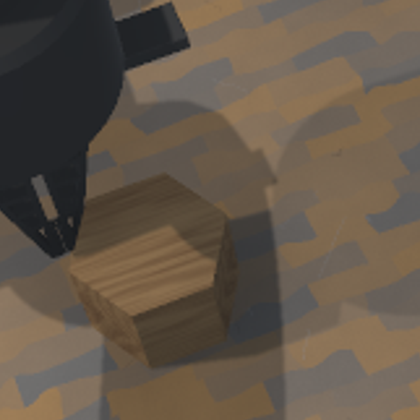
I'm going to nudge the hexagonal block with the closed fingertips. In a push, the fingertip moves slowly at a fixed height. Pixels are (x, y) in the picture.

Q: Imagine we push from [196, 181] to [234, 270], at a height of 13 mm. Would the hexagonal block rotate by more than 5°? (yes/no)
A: yes

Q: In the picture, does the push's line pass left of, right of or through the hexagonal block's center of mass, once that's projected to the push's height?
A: Right of it
